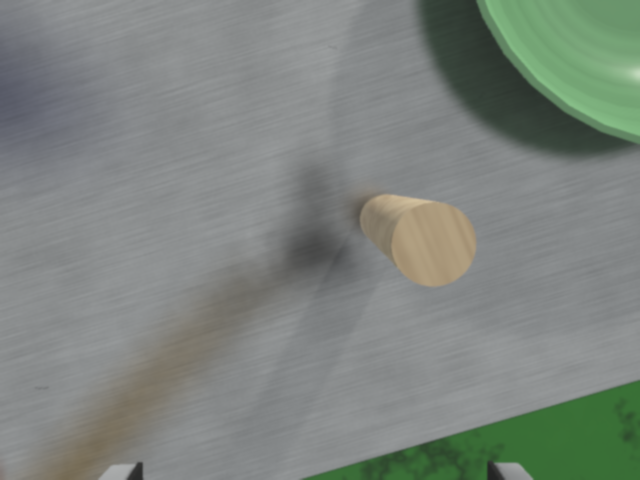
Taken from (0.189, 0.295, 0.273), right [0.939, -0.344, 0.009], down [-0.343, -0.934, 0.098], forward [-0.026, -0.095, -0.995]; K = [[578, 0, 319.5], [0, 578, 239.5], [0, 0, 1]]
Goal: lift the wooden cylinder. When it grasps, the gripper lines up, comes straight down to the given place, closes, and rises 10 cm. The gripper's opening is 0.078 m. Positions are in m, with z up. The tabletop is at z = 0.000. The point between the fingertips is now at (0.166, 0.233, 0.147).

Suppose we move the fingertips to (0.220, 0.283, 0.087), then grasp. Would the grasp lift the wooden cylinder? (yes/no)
no

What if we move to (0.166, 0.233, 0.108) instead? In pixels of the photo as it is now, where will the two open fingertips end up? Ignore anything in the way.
(183, 408) and (446, 407)

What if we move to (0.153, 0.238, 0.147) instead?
(80, 475) and (423, 473)

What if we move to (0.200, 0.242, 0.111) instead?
(280, 345) and (552, 344)

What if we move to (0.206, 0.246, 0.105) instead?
(294, 320) and (557, 319)

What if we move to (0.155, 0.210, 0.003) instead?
(228, 375) and (391, 374)

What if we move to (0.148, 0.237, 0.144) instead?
(69, 477) and (403, 475)
